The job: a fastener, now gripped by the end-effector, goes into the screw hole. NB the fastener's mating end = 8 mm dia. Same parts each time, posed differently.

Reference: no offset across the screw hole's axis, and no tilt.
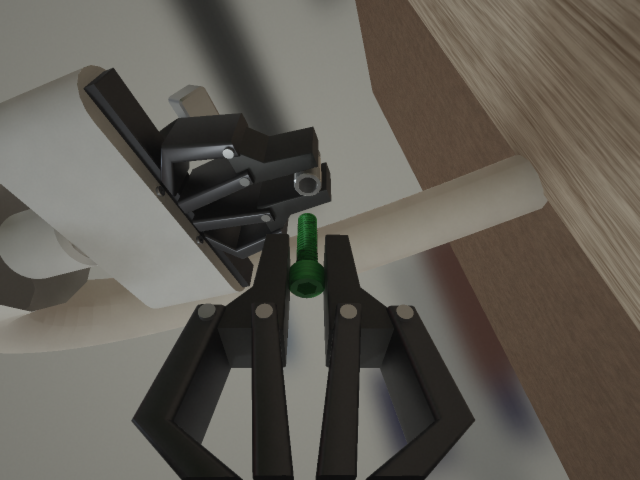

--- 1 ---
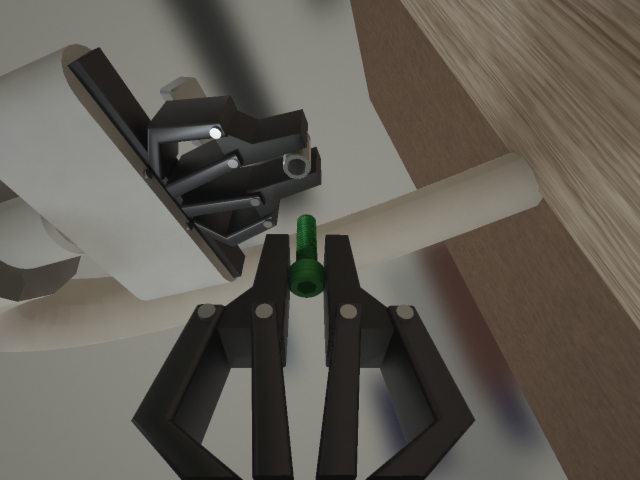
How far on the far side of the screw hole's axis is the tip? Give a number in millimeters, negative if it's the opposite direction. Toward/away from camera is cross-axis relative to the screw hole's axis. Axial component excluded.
7.9
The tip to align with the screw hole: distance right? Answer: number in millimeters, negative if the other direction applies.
-4.6
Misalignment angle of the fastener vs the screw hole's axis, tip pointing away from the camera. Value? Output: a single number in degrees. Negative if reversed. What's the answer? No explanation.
1
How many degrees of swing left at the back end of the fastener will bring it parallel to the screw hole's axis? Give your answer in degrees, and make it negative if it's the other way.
0

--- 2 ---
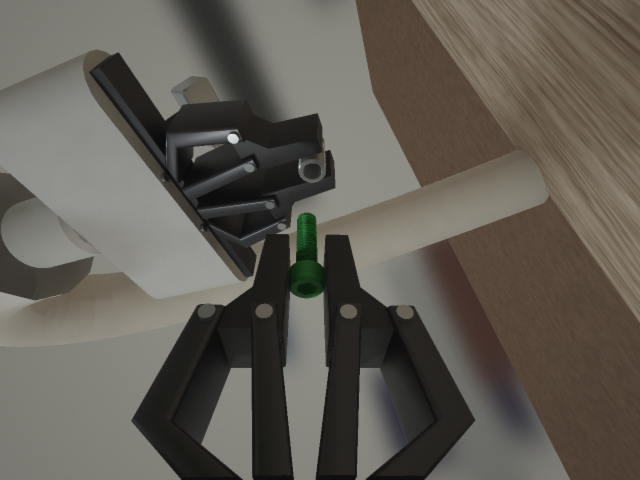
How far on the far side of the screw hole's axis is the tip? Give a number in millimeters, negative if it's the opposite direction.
4.1
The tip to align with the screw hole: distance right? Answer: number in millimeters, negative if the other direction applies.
2.3
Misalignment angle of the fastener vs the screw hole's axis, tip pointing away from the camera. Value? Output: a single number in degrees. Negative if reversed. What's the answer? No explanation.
-1
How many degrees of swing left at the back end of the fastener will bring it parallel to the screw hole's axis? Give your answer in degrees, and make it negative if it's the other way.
1

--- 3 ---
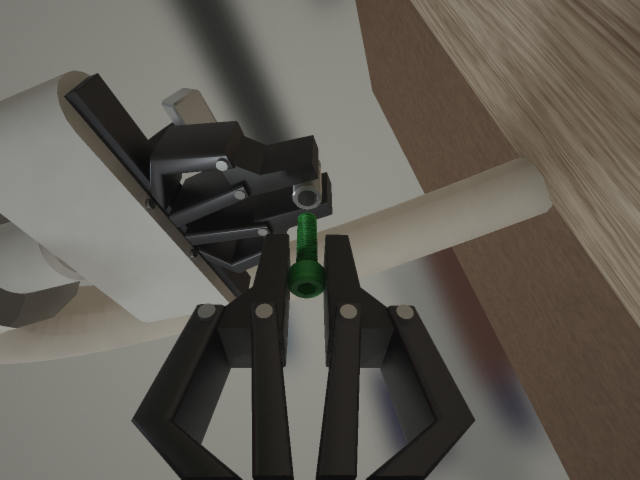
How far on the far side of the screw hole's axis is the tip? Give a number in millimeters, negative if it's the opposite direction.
1.7
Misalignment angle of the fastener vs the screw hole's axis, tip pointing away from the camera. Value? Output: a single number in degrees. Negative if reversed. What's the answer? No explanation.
0
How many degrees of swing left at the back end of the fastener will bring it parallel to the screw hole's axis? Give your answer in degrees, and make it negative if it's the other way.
0

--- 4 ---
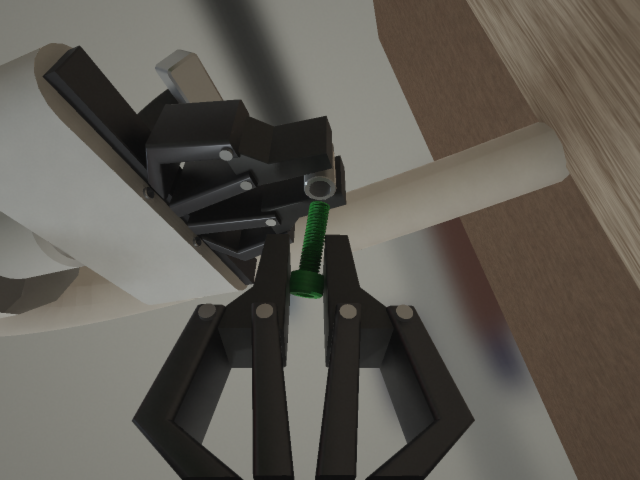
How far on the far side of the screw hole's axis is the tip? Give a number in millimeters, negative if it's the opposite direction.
2.1
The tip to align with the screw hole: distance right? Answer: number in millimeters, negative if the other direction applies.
0.2
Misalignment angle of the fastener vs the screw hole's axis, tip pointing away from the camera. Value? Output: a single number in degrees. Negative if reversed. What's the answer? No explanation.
-20
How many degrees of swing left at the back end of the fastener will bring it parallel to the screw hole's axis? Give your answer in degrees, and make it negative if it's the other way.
-10

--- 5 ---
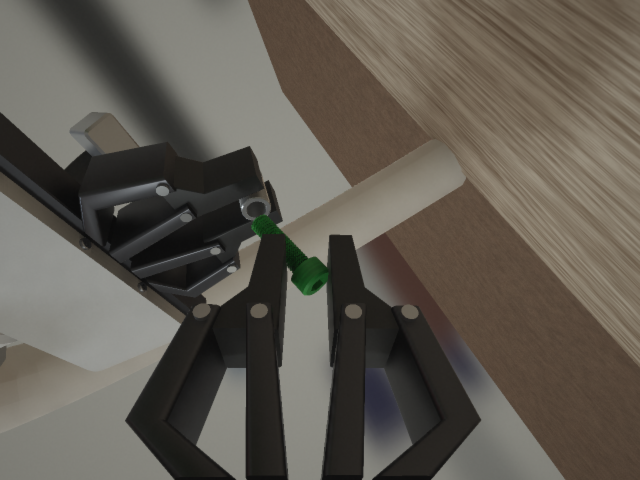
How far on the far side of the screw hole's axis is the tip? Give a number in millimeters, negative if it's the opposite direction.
-4.6
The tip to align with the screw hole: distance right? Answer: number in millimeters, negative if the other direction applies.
0.0
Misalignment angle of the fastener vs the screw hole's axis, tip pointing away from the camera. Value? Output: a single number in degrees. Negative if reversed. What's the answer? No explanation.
-12
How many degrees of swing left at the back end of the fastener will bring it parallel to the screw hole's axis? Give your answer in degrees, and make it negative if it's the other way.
25

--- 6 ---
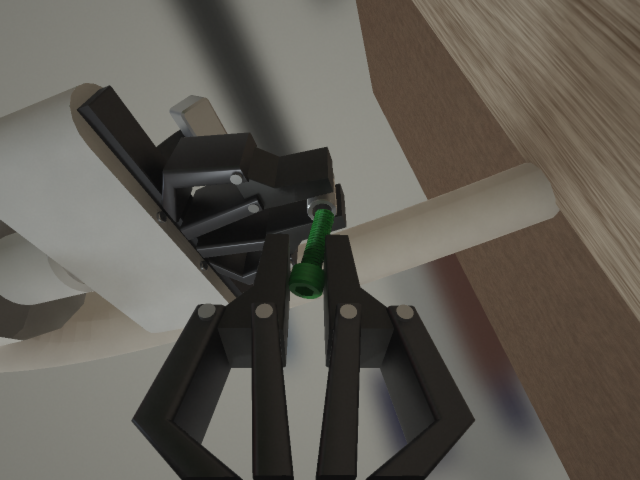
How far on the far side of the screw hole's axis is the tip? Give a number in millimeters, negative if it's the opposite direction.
-3.2
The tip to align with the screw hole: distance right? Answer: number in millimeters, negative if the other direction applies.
-1.1
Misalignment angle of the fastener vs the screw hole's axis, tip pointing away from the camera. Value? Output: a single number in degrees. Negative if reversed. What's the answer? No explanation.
-8
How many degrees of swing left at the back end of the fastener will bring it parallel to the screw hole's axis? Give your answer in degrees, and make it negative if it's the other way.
-14

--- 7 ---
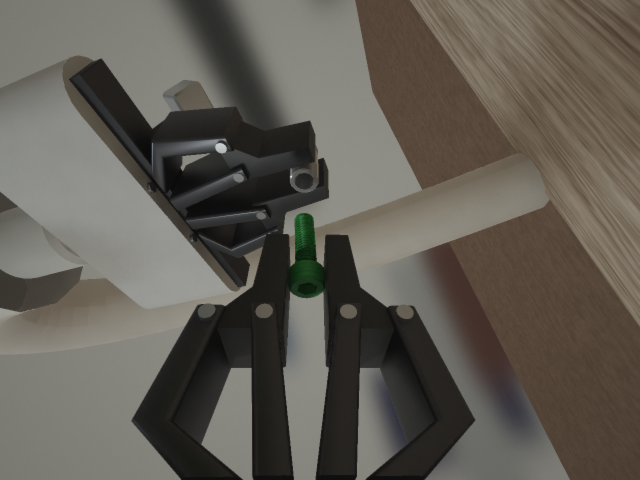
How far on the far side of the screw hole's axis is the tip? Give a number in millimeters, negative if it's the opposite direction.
4.5
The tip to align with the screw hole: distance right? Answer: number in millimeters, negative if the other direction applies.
-0.3
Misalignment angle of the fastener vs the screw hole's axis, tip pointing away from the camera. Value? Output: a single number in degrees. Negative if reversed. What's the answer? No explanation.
0
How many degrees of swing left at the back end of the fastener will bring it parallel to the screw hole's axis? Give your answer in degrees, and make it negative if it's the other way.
3
